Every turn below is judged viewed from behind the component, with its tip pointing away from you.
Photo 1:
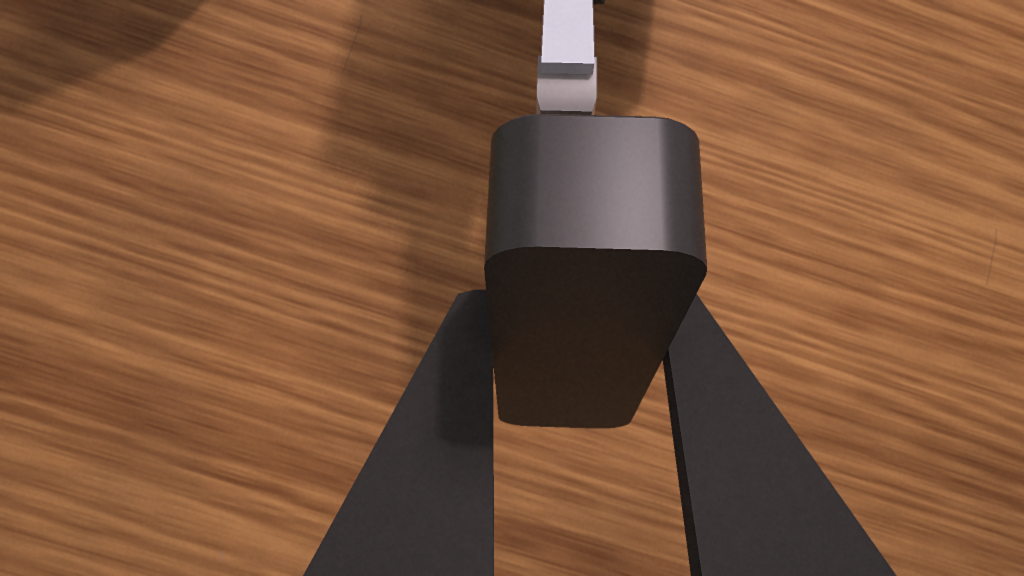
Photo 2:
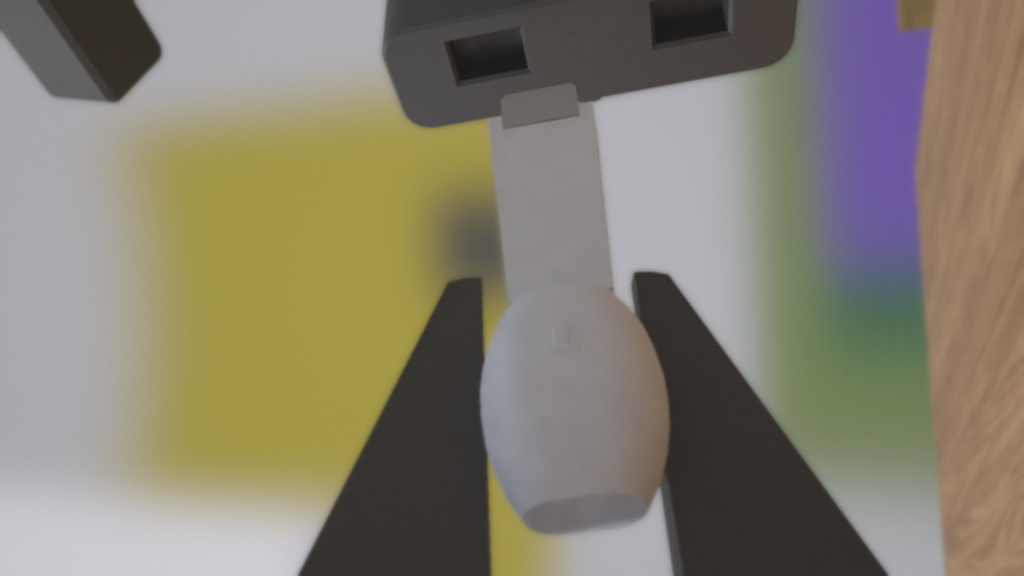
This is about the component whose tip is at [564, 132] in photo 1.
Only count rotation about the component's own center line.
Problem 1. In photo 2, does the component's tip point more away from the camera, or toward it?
away
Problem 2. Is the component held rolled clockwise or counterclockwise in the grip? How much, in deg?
11 degrees counterclockwise
